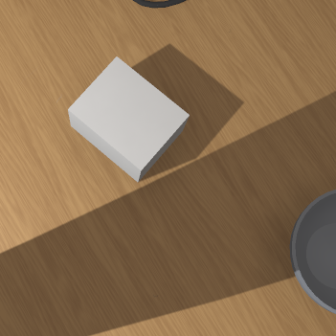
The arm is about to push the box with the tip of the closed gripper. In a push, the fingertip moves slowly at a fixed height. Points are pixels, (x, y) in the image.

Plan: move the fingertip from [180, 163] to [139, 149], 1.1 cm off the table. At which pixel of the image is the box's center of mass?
[127, 120]

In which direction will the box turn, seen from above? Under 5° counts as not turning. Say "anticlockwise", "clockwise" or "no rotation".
clockwise
